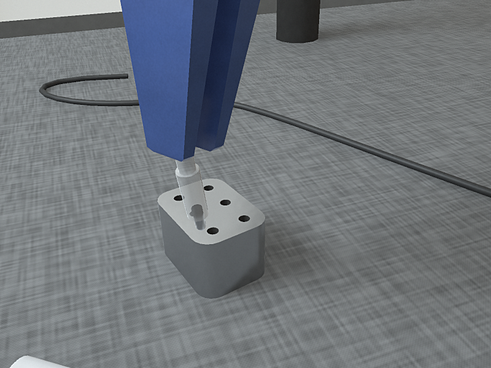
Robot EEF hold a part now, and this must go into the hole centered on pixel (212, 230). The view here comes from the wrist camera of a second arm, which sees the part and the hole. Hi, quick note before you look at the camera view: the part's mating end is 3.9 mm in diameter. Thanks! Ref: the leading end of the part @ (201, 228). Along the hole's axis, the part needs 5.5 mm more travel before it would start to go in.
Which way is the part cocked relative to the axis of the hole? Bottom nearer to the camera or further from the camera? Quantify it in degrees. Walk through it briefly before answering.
Bottom at (201, 228)
20 mm back along its center line: (191, 185)
If it were straight, that would be at (197, 180)
The difference has a component of 3.4 px nearer to the camera
At about 1.48 px/mm, that's 3.4 / 1.48 = 2.3 mm
Its back end leans asin(2.3 / 20) = 7° that way, so its bottom points further from the camera
=> further, 7°
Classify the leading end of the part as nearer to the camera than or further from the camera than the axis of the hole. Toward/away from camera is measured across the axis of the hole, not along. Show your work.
Bottom at (201, 228), hole at (212, 230)
Gap along the axis ≈ 5.5 mm
Pushed straight in, it lands at (202, 240)
Its miss has a component of 8.8 px nearer to the camera
Scale that way ≈ 1.6 px/mm
Offset = 8.8 / 1.6 = 5.5 mm
=> nearer
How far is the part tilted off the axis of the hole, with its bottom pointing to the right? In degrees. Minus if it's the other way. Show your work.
Bottom at (201, 228)
20 mm back along its center line: (191, 185)
If it were straight, that would be at (197, 180)
The difference has a component of 6.9 px to the left
At about 2.96 px/mm, that's 6.9 / 2.96 = 2.3 mm
Its back end leans asin(2.3 / 20) = 7° that way, so its bottom points to the right
=> 7
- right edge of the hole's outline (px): (218, 230)
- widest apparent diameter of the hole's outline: 12 px
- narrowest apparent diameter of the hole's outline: 7 px
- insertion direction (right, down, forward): [0.02, 0.86, 0.51]
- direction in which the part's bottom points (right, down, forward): [0.12, 0.78, 0.61]
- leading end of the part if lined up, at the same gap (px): (212, 218)
